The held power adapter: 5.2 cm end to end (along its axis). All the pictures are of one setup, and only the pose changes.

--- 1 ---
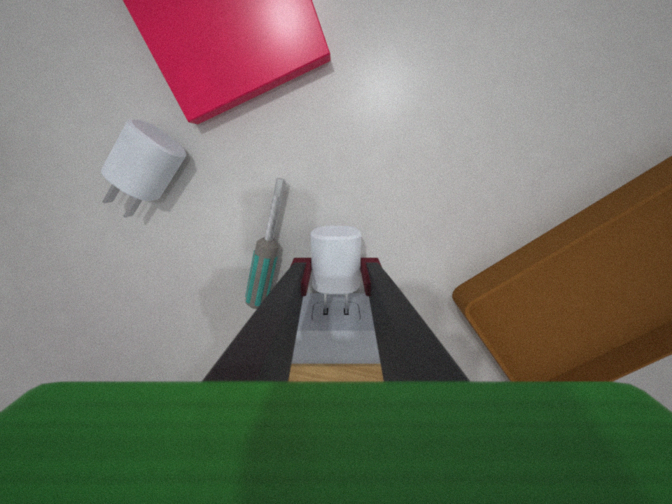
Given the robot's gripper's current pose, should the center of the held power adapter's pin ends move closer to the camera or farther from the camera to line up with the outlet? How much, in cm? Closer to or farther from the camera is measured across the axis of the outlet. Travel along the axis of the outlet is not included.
0.00 cm

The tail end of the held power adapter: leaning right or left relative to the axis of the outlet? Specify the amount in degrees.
0.0°

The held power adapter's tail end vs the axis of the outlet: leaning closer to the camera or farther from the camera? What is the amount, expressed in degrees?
0.0°

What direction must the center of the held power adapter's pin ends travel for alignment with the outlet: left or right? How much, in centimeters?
0.00 cm

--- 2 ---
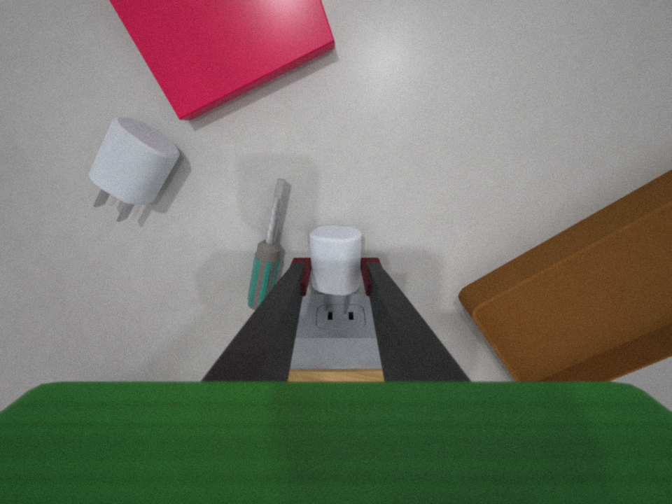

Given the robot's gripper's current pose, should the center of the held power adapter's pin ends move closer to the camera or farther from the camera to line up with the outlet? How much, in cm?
closer, 0.52 cm

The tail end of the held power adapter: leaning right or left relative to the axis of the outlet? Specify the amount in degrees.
left, 0.2°

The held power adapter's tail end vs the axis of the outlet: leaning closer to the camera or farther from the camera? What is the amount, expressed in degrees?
farther, 1.9°

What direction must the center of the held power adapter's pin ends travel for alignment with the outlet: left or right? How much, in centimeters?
right, 0.26 cm

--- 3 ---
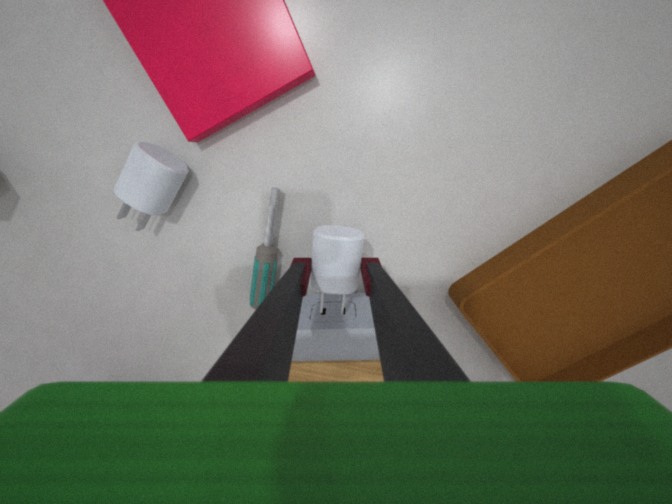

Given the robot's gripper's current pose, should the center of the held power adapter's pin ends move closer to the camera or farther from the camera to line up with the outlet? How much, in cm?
farther, 0.75 cm

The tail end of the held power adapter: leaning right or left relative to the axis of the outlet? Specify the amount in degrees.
right, 8.2°

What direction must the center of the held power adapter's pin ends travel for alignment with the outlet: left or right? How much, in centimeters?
right, 0.11 cm

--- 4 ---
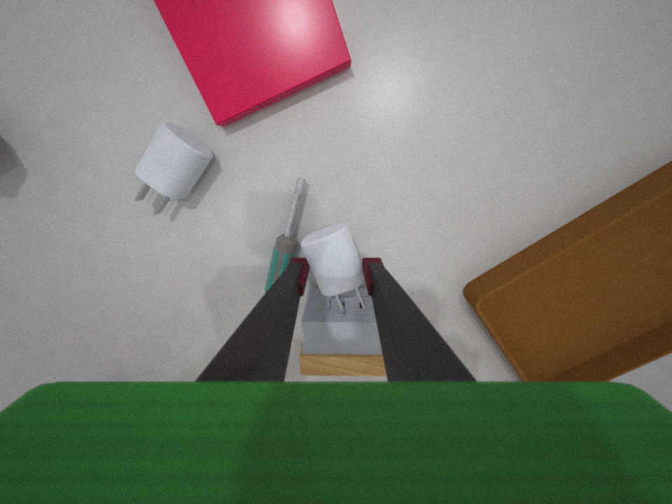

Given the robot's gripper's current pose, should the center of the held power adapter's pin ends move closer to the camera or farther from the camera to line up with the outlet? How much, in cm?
farther, 0.92 cm

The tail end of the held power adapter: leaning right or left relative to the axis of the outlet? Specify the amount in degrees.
left, 20.7°

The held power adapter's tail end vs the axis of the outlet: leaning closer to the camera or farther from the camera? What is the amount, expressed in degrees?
farther, 0.2°

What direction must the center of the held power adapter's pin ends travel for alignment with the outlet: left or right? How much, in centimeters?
left, 0.12 cm

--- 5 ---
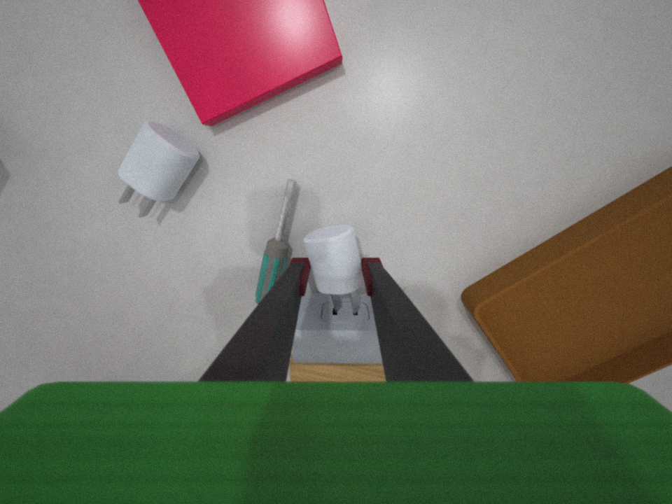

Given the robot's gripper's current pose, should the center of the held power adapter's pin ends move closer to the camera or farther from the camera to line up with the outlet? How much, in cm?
farther, 0.12 cm

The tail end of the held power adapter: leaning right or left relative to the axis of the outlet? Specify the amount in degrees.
left, 13.0°

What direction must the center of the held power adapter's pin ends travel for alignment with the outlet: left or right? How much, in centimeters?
left, 0.15 cm

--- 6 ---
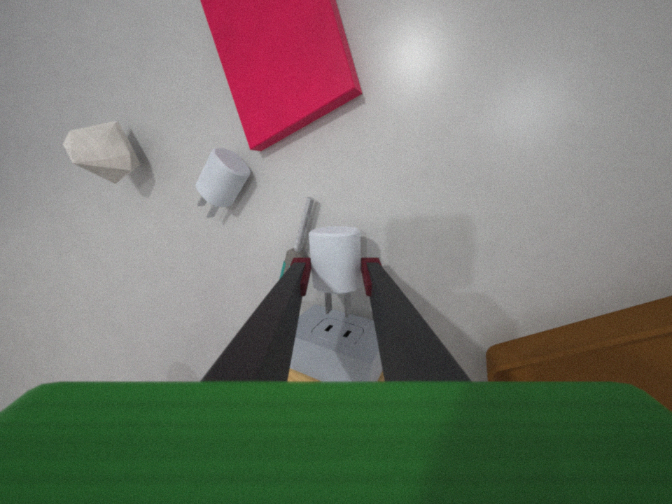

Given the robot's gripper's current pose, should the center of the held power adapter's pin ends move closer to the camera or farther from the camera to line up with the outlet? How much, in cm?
farther, 0.02 cm

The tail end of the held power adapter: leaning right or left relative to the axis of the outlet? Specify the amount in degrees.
left, 5.0°

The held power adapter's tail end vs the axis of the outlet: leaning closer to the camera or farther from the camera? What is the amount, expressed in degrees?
farther, 1.0°

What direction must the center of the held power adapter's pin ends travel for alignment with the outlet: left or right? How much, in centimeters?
right, 0.01 cm

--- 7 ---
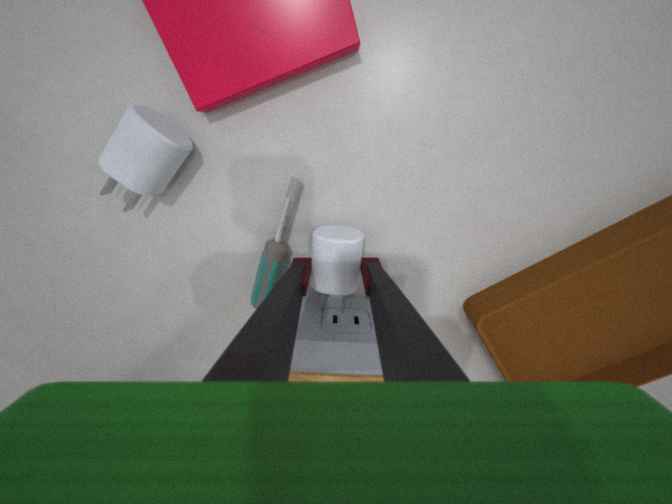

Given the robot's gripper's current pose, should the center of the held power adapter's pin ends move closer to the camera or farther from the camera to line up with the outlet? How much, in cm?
closer, 0.85 cm

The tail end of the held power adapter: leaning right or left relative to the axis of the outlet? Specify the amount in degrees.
right, 0.8°

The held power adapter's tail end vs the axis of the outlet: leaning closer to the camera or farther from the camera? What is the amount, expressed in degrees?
closer, 0.3°

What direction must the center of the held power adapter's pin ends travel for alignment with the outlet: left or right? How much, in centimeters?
right, 0.87 cm

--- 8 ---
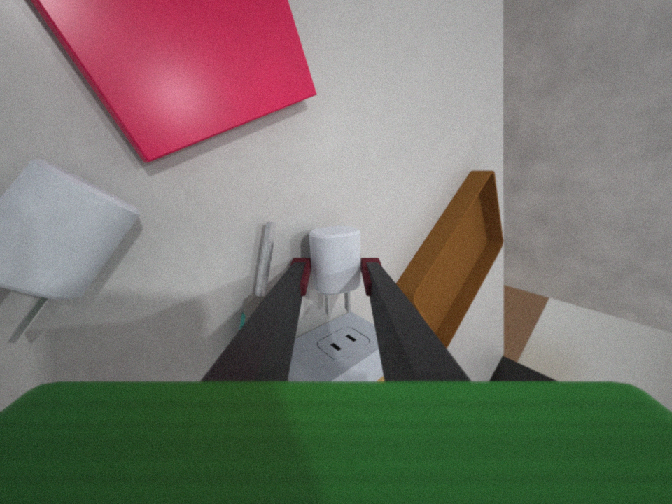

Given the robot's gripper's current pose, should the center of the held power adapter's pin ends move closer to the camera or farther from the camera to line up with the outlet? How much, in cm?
closer, 0.37 cm

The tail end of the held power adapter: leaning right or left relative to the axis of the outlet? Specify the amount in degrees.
left, 1.2°

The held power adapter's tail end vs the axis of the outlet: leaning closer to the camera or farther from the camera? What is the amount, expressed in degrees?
farther, 1.9°

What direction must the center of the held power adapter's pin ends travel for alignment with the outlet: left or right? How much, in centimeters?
right, 0.31 cm
